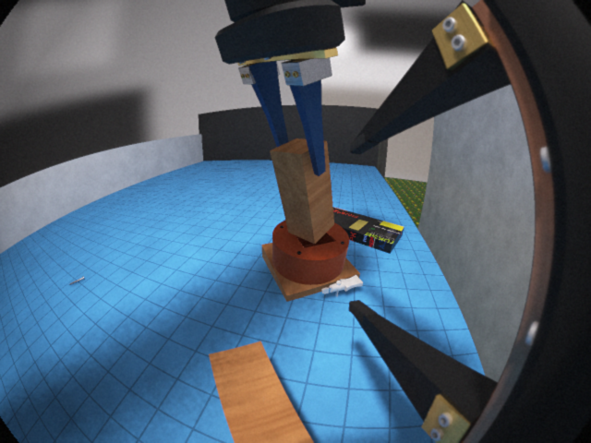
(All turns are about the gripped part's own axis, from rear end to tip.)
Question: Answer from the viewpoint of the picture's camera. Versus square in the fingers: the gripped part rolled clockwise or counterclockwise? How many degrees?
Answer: Counterclockwise, 8 degrees
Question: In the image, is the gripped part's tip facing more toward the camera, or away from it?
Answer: Away
